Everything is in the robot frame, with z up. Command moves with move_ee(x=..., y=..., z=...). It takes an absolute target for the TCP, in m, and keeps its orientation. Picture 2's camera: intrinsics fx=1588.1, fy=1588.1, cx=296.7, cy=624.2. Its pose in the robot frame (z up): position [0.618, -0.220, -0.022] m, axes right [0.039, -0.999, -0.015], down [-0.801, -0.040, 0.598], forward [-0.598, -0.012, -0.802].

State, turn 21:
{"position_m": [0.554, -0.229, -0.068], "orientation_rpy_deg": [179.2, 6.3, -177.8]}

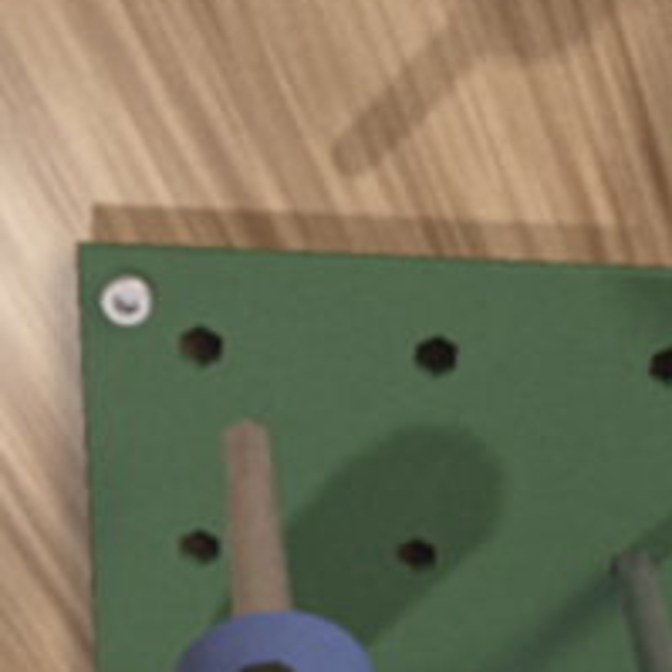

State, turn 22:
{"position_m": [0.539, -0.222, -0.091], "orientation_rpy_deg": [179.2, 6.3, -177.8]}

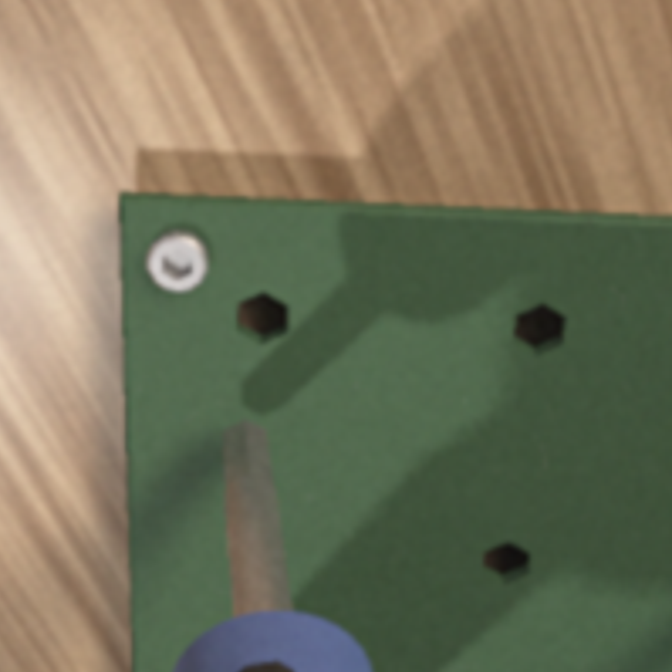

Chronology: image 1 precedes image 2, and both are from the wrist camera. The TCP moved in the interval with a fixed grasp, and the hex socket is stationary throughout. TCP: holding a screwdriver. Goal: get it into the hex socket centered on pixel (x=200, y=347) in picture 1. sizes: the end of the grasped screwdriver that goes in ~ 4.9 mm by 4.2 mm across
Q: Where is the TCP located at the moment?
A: [0.539, -0.222, -0.091]
